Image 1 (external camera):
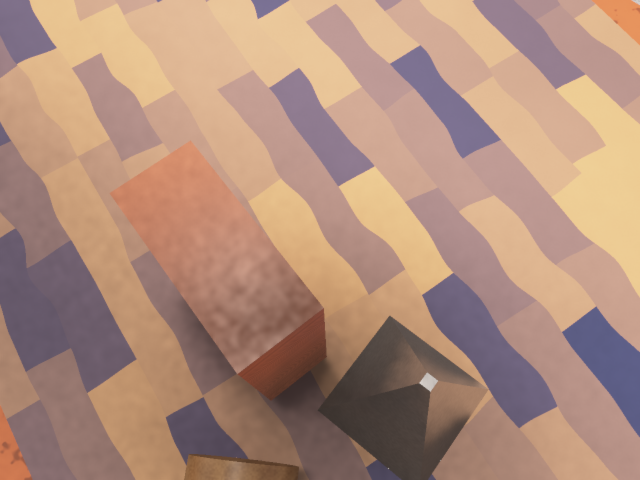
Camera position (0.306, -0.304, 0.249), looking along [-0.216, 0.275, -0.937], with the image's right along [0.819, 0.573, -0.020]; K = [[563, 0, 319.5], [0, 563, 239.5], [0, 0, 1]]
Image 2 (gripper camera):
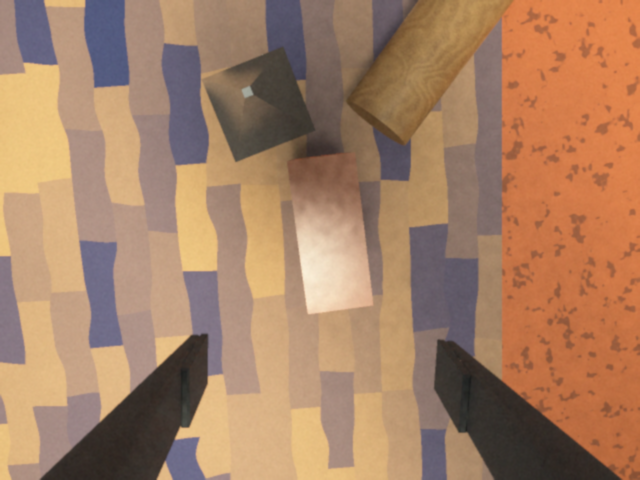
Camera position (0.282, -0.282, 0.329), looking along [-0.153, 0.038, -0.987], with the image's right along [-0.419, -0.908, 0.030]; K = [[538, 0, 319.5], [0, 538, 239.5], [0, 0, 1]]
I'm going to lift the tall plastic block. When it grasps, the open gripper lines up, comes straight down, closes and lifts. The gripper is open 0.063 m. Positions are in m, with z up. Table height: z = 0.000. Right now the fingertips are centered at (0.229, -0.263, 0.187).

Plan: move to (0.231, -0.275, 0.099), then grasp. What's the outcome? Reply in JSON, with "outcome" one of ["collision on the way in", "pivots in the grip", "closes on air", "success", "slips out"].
{"outcome": "closes on air"}

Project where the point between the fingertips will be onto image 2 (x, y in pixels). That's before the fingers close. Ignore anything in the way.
(338, 269)

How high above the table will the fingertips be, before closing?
0.099 m

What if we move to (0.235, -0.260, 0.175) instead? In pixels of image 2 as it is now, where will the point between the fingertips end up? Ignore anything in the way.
(304, 331)
